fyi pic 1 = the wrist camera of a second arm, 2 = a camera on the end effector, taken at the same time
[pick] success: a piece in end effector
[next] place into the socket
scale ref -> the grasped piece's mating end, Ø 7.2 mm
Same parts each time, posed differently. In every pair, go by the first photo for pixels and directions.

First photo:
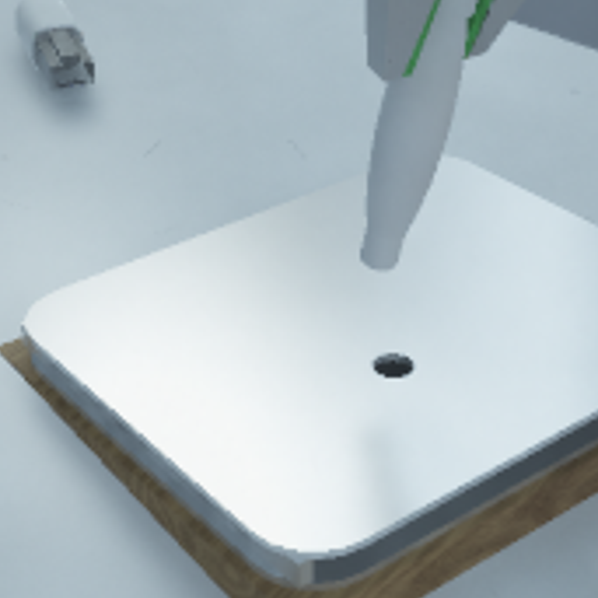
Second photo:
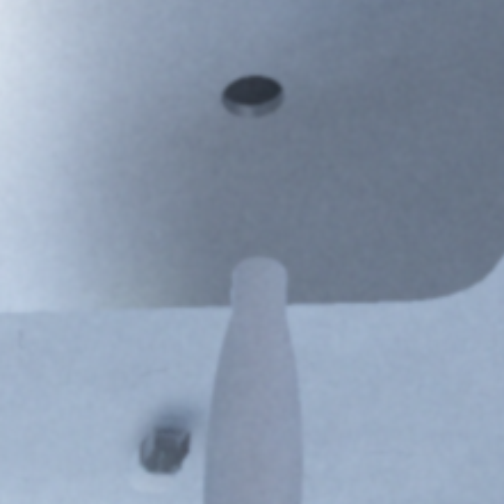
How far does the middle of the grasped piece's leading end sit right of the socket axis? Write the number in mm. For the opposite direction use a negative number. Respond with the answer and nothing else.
-3.6

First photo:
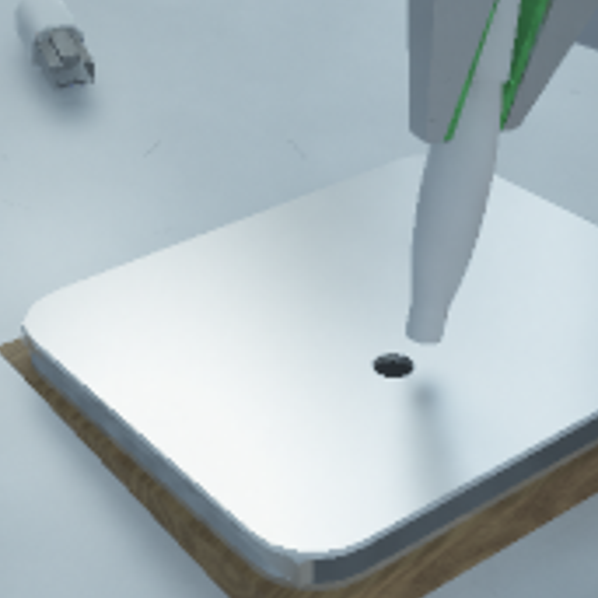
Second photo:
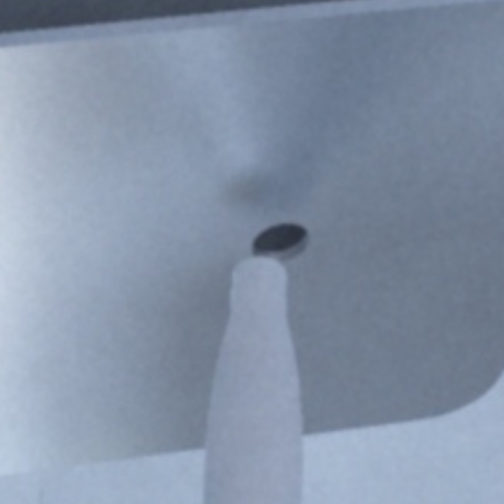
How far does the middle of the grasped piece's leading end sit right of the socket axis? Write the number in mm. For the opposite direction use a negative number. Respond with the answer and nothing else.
5.4

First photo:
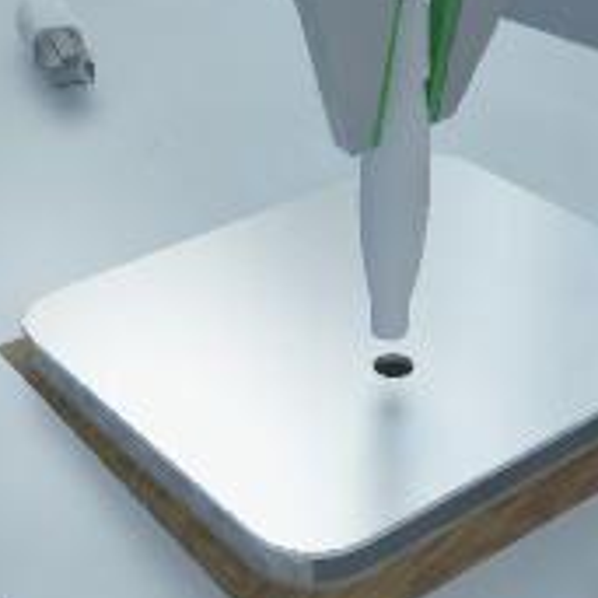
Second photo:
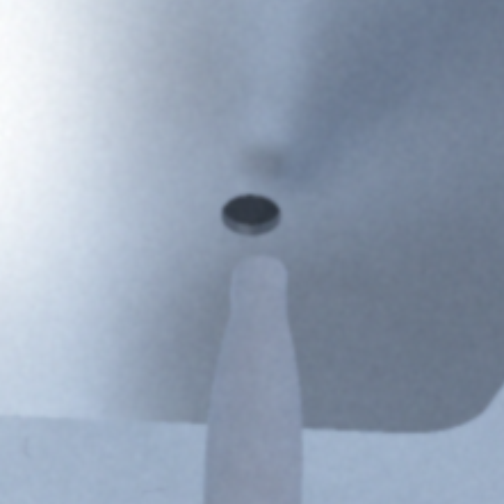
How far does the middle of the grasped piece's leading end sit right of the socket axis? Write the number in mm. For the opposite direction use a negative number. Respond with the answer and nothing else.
-1.1

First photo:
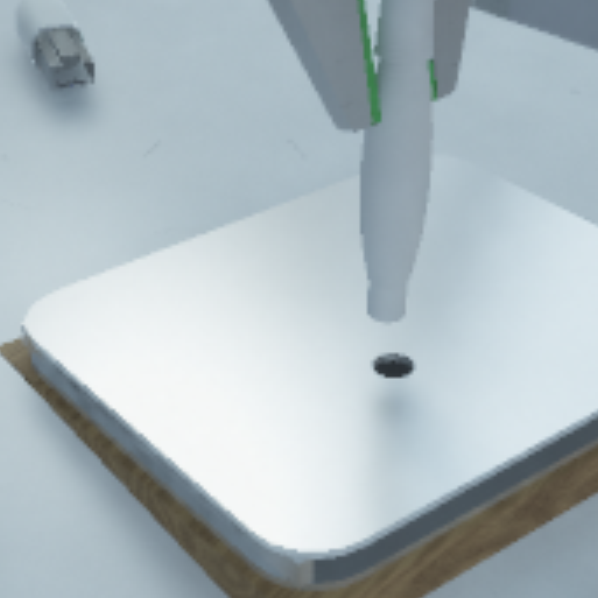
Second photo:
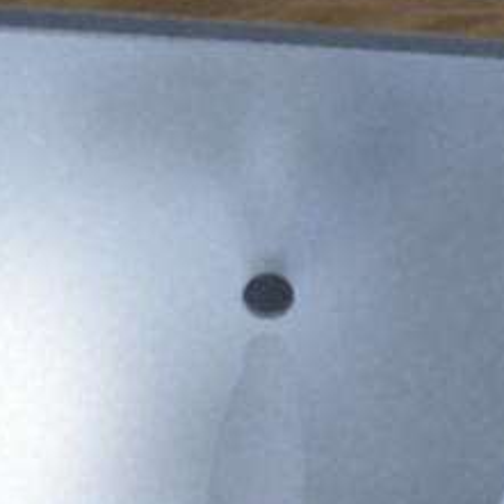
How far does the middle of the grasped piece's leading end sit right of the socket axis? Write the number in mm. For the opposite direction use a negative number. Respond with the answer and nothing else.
-1.8

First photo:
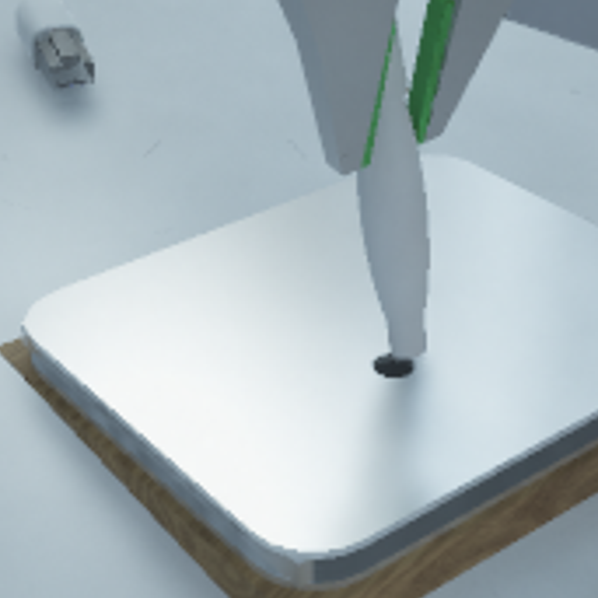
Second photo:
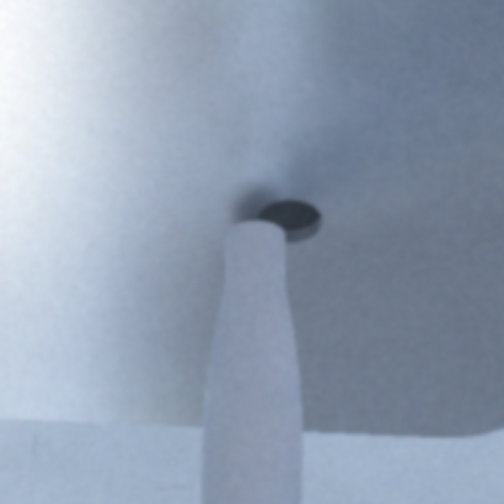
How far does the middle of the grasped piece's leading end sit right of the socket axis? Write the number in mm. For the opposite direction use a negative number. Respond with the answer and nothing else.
2.8

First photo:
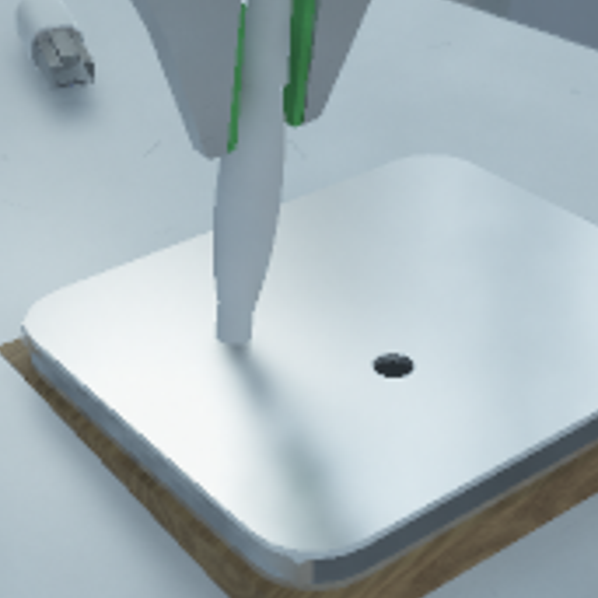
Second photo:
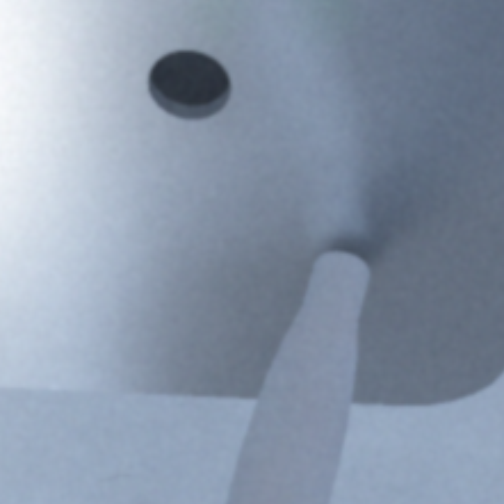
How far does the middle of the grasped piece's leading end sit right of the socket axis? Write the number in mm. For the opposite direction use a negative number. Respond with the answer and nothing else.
-31.1
